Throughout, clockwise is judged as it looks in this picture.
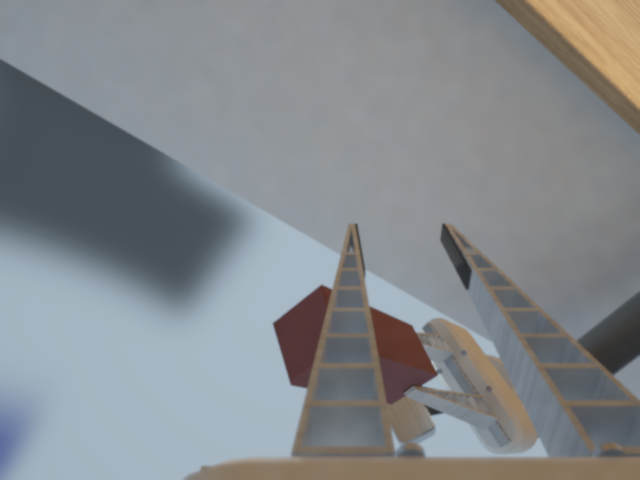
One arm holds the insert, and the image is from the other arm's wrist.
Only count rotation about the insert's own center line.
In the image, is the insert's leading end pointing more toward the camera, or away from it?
toward

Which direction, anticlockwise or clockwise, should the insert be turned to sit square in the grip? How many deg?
5° anticlockwise
